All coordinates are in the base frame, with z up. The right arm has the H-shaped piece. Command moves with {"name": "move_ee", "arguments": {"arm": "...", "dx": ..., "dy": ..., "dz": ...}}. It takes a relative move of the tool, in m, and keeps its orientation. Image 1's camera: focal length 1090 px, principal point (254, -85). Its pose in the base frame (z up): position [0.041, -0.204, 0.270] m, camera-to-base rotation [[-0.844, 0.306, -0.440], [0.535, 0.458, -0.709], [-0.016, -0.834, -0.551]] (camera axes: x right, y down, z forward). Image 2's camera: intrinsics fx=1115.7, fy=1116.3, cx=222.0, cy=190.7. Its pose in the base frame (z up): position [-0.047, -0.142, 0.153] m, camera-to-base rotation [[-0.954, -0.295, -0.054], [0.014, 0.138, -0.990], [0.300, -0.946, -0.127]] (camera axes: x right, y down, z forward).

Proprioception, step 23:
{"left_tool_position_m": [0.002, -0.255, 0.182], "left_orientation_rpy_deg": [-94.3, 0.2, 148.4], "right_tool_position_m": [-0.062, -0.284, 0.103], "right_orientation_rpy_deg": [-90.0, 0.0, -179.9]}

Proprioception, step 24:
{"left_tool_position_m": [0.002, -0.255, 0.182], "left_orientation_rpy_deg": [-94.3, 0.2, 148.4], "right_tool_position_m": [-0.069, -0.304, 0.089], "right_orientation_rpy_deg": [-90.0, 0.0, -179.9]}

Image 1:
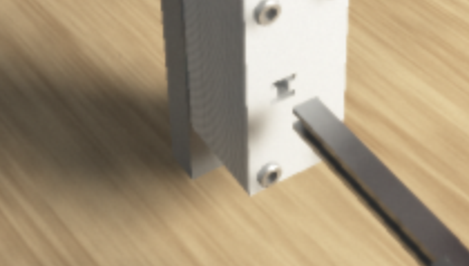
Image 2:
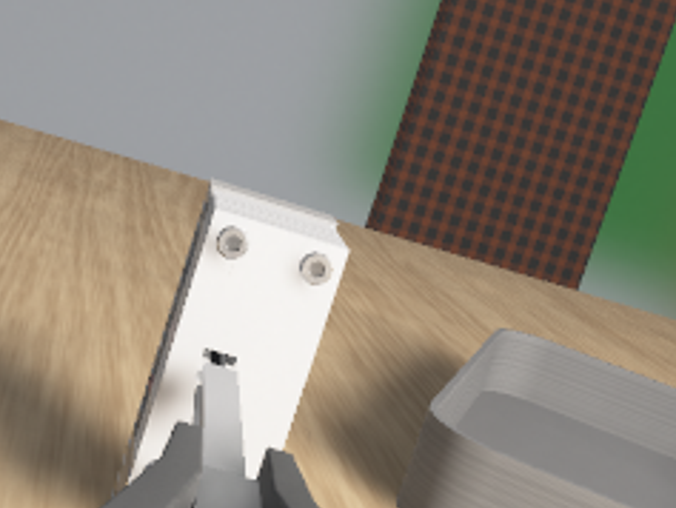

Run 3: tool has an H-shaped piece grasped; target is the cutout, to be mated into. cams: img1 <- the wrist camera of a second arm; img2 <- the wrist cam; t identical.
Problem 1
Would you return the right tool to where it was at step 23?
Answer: {"name": "move_ee", "arguments": {"arm": "right", "dx": 0.007, "dy": 0.020, "dz": 0.014}}
